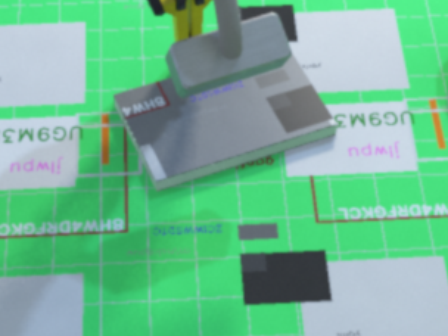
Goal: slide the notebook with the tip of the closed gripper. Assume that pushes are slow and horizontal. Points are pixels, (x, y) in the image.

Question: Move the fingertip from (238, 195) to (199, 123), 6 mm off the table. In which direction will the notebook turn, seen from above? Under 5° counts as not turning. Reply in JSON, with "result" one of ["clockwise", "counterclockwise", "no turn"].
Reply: {"result": "clockwise"}
